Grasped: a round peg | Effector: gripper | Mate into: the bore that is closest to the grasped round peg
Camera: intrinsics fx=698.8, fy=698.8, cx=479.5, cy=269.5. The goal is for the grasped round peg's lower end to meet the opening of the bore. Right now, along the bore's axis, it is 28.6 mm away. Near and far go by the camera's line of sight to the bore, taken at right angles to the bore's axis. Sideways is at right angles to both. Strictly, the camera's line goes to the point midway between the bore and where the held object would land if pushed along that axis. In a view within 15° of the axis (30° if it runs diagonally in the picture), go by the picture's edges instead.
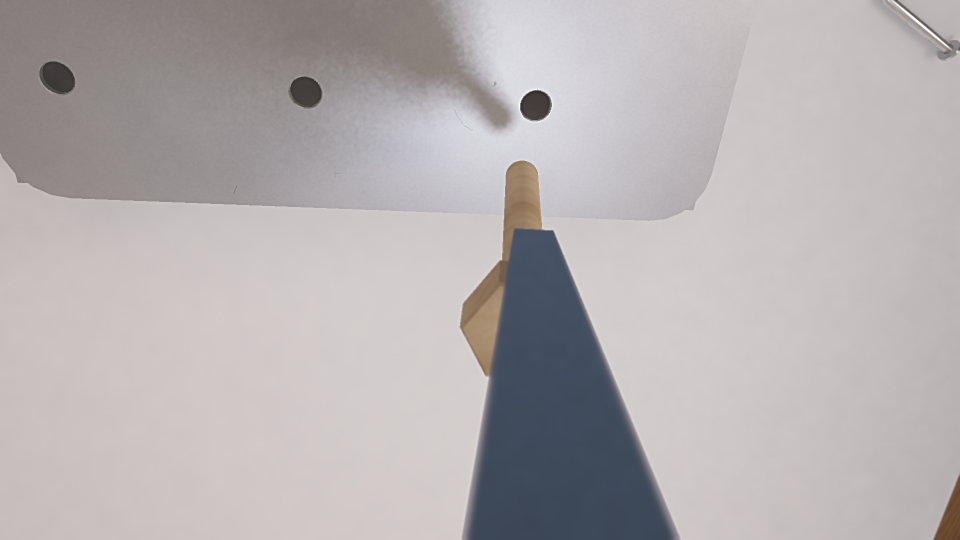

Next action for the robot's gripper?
Tilt the round peg's tail end 6 degrees right and 5 degrees to the far side, pivoting on its leading end. Move the round peg 12 mm right and 6 mm to the near side. Then push it straight in.
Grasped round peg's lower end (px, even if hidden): (521, 174)
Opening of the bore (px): (535, 105)
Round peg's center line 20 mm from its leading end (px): (522, 202)
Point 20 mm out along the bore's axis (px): (546, 127)
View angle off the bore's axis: 19 degrees
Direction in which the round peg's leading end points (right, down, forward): [0.05, -0.47, 0.88]
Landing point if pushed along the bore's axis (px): (509, 139)
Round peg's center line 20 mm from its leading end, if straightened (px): (532, 204)
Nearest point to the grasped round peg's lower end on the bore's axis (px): (552, 137)
